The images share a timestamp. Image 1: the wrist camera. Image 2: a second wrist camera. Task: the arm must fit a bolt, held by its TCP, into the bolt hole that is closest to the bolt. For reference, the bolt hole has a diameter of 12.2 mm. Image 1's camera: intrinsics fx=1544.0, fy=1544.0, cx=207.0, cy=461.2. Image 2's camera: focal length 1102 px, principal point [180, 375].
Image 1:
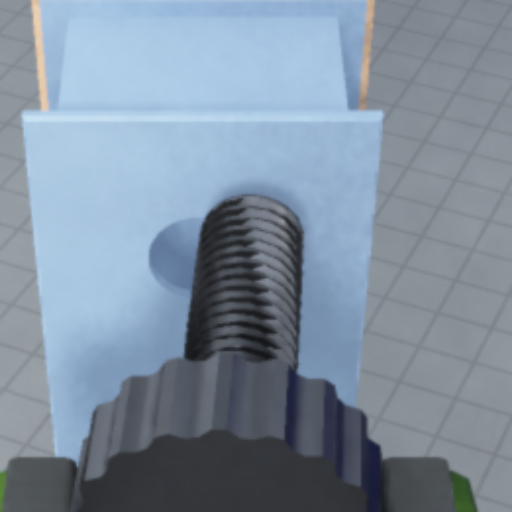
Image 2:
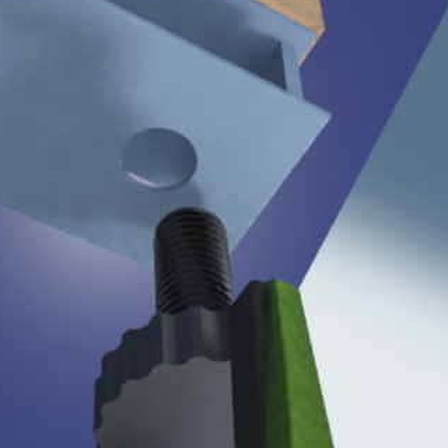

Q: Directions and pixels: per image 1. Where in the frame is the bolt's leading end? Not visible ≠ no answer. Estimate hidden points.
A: [251, 234]

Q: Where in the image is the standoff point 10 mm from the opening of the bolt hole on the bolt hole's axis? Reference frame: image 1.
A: [198, 312]

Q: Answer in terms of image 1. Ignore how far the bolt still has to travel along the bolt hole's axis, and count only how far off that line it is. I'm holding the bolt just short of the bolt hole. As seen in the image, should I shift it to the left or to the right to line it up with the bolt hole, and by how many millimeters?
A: To the left, 6.1 mm

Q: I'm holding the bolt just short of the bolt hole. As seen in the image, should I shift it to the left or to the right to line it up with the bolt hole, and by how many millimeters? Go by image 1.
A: To the left, 6.1 mm

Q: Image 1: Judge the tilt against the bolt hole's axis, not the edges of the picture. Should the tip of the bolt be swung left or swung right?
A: It should be swung left.

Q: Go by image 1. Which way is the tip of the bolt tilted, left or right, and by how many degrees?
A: Right, 4.2 degrees

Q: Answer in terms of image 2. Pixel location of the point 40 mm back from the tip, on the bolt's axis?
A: [202, 407]

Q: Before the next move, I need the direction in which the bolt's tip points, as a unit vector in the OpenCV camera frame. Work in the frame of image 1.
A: [0.07, -0.71, 0.70]

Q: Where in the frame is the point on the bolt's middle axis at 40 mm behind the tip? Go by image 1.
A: [229, 493]

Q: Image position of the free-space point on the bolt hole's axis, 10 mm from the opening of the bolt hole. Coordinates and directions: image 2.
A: [157, 198]

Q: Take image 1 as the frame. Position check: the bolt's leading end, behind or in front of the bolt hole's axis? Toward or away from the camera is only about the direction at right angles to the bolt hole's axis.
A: in front

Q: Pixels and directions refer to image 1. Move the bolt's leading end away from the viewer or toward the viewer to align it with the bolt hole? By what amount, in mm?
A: away, 8.8 mm

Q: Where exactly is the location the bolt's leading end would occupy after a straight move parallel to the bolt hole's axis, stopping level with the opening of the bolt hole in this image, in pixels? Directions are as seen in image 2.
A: [189, 209]

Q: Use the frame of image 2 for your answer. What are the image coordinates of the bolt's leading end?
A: [190, 236]

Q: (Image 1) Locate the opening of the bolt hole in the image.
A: [199, 259]

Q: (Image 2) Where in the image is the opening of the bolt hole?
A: [158, 160]

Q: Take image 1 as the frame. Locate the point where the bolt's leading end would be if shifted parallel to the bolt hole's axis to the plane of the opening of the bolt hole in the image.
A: [250, 197]
